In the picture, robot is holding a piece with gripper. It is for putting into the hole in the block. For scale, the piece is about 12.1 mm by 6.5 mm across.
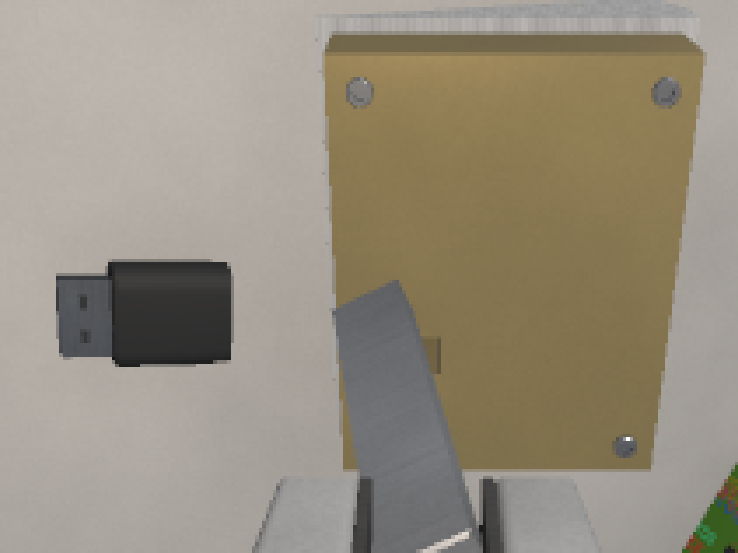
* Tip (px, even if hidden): (372, 309)
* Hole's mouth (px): (404, 356)
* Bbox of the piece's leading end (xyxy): [336, 281, 408, 336]
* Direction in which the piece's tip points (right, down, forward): [-0.14, -0.59, 0.80]
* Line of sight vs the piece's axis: 24.6°
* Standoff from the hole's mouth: 8.2 mm
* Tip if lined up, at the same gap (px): (403, 376)
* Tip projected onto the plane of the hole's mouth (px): (374, 291)
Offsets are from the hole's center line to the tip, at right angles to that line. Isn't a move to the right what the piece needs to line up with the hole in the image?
Yes
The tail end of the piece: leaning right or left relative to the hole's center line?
Right
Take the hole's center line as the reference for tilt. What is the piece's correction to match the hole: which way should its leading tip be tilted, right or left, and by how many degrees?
Right, 7.9 degrees
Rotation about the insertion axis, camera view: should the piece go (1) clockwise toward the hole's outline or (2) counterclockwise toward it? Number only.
1
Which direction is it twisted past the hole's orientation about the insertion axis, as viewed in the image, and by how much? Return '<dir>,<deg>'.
counterclockwise,23.9
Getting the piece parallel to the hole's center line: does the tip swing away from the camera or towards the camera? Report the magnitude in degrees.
Away, 1.4°
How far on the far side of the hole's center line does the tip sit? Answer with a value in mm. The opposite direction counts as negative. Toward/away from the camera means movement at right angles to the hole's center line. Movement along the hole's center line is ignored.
-11.8
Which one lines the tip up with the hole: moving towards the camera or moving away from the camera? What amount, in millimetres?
Away, 11.8 mm
